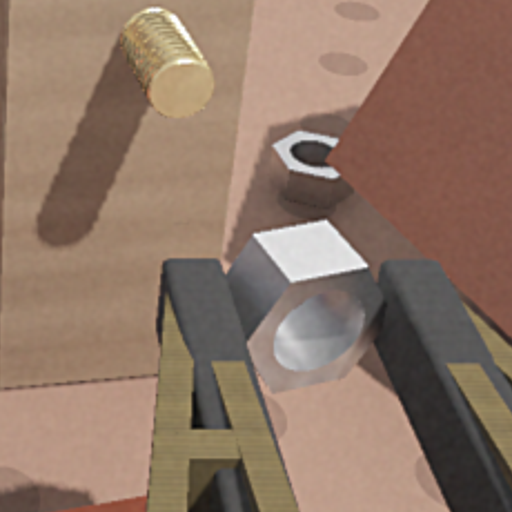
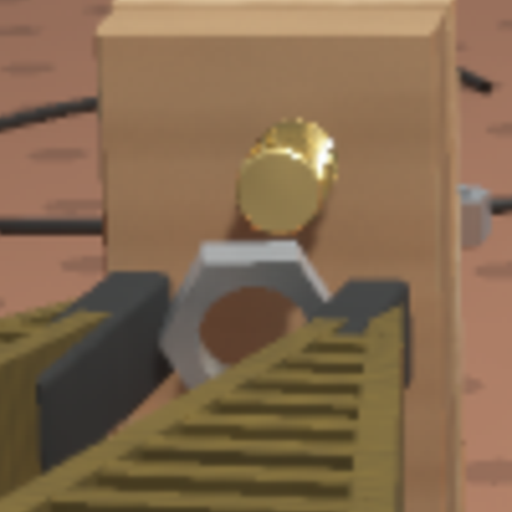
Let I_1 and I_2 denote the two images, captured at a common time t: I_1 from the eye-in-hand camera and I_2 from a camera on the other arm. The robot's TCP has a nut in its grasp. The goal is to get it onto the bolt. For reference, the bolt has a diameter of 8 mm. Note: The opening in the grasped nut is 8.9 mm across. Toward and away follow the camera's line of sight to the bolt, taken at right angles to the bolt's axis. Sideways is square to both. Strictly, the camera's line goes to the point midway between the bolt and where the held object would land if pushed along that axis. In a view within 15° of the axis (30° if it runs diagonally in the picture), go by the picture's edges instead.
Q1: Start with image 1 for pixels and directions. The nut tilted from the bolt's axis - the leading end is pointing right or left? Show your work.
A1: Leading end at [279, 281]
10 mm back along its center line: [339, 357]
If it were straight, that would be at [323, 359]
The difference has a component of 15.3 px right
At about 11.84 px/mm, that's 15.3 / 11.84 = 1.3 mm
Its tail end leans asin(1.3 / 10) = 7° that way, so its leading end points left
Answer: left

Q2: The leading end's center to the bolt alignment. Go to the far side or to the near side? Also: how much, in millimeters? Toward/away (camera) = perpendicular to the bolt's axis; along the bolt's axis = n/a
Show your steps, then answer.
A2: Image 1: leading end at [279, 281], bolt at [182, 90]
Image 2: leading end at [251, 318], bolt at [278, 192]
Let g be the gap along the axis, d the offset away from image 1's camera, and s the offset to the right in image 1
s ≈ -1.0 mm
In image 1 it looks 19.5 mm out along the axis: 0.59 g + 0.81 d + 0.01 s = 19.5
In image 2 it looks 3.1 mm across the axis (right is positive): 0.87 d + 0.5 s = 3.1
Solving: g = 27.4 mm, d = 4.1 mm
Answer: 4.1 mm to the near side
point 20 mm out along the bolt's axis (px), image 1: [244, 197]
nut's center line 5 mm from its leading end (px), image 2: [253, 335]
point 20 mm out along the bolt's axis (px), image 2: [247, 247]
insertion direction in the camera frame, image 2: [0.04, -0.21, 0.98]
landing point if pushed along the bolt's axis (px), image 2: [293, 238]
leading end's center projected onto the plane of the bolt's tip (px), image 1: [188, 120]
